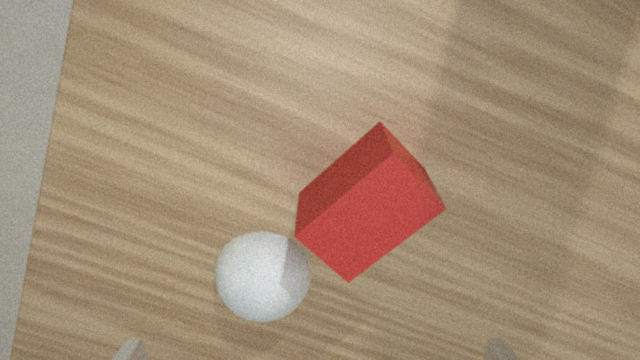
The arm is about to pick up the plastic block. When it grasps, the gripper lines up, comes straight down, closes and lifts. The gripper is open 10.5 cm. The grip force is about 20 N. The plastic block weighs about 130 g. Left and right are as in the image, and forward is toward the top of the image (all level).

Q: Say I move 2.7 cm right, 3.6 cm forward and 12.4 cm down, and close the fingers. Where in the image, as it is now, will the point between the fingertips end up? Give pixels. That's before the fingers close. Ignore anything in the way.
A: (367, 123)

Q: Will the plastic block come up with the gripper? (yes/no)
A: no

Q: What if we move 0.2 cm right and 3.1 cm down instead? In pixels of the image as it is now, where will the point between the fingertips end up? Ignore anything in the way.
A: (321, 291)

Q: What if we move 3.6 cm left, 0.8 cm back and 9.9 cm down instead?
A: (250, 218)

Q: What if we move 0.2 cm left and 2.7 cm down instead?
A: (311, 297)
